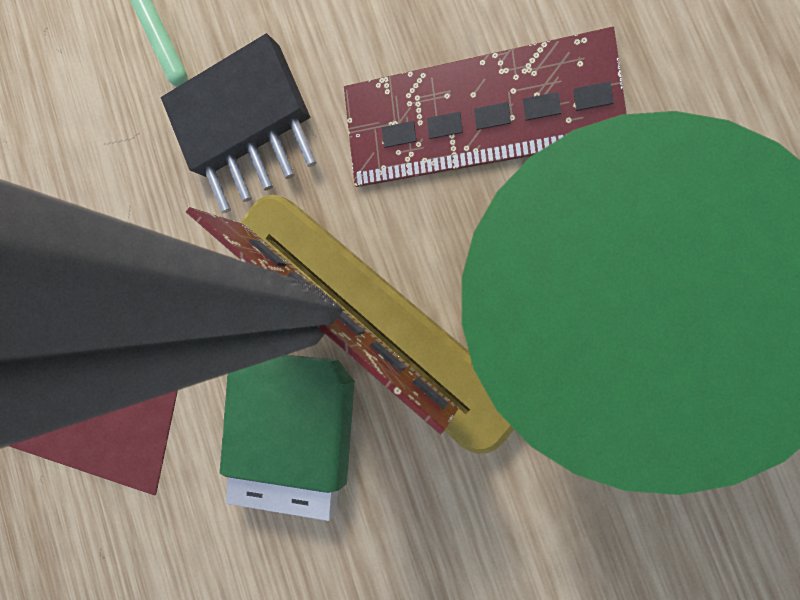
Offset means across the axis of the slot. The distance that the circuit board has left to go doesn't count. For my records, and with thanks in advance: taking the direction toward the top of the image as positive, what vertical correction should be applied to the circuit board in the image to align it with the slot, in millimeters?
-1.3 mm
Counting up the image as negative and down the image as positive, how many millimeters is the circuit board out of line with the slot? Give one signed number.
-1.3 mm
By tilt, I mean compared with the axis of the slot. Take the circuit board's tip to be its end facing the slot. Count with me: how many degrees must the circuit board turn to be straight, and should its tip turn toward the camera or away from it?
3.8 degrees, toward the camera.
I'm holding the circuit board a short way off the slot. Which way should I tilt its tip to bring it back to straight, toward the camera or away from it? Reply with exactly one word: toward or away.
toward
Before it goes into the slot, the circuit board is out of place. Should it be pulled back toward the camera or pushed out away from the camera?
Pulled back
